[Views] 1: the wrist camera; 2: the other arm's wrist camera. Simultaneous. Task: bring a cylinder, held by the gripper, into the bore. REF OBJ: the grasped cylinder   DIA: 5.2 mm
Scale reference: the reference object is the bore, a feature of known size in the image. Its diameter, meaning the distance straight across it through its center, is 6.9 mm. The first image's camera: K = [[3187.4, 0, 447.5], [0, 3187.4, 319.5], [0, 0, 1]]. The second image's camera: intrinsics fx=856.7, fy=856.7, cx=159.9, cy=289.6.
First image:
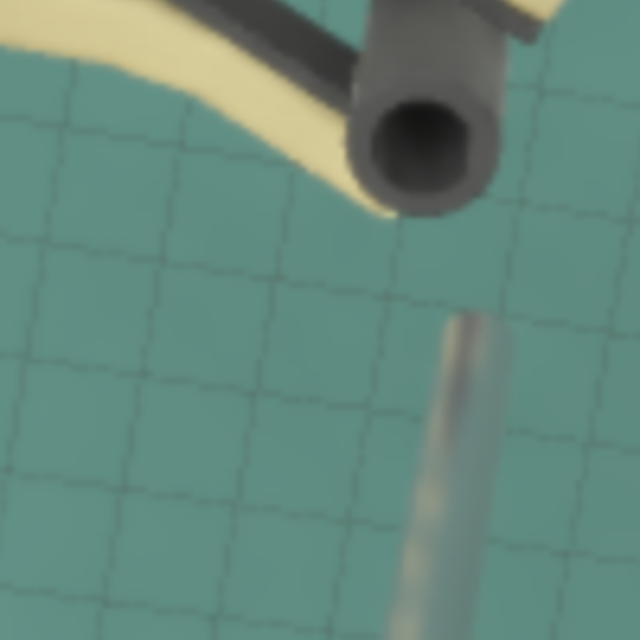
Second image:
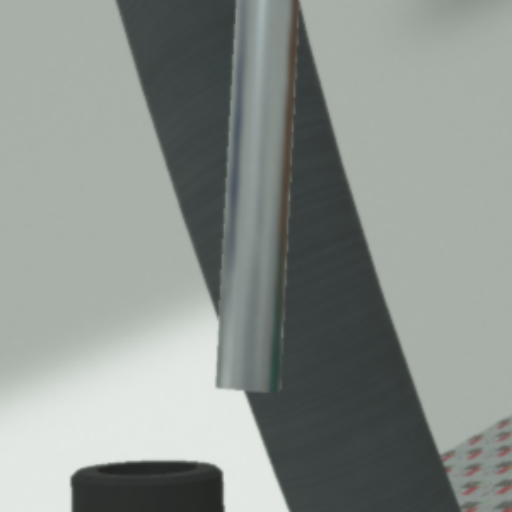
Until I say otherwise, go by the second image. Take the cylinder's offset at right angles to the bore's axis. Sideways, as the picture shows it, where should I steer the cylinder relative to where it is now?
Further left
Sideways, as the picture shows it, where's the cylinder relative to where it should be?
Too far right
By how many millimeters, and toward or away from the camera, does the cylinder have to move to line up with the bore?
10.2 mm toward the camera.
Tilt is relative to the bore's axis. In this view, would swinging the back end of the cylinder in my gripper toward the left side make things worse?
No
